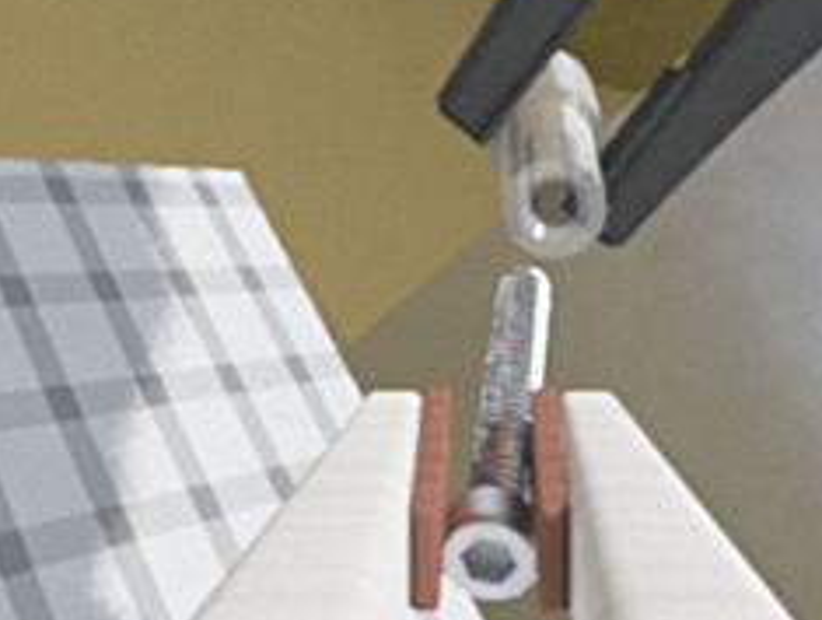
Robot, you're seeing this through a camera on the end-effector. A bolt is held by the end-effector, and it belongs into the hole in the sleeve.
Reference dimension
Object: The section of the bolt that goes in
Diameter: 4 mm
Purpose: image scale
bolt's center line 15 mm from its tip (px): x=509, y=405
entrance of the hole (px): x=554, y=208
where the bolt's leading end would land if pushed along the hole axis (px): x=518, y=173
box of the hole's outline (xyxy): [529, 184, 579, 232]
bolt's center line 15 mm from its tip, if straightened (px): x=531, y=377
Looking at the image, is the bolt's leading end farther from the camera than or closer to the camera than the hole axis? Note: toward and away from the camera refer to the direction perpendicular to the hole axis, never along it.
closer
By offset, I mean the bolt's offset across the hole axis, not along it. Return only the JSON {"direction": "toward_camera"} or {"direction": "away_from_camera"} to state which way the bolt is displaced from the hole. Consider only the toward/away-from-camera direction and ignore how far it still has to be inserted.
{"direction": "toward_camera"}
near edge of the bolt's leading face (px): x=523, y=266
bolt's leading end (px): x=525, y=287
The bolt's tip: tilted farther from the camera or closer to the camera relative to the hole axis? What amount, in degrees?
8° closer
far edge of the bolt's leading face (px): x=528, y=309
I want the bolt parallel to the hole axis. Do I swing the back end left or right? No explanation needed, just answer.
right
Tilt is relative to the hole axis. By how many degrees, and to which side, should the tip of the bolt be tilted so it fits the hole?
6° to the left
